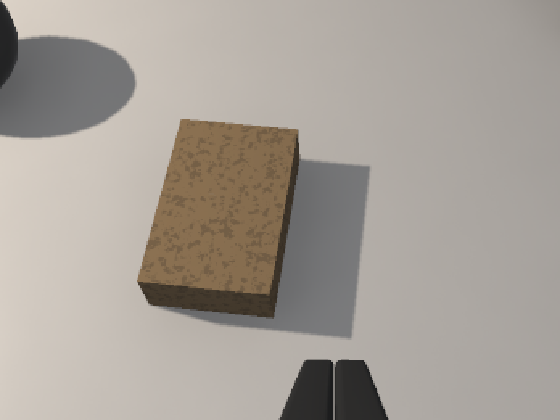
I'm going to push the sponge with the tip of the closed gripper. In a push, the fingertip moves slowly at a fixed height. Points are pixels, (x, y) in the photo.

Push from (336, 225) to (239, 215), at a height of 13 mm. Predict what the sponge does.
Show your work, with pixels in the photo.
In the photo, it goes mostly left.
The center of mass is at (225, 214).
The push's line passes through the center of mass.
Pushing left, through the center of mass, slides it with almost no turn.
Answer: It slides along with almost no turn.
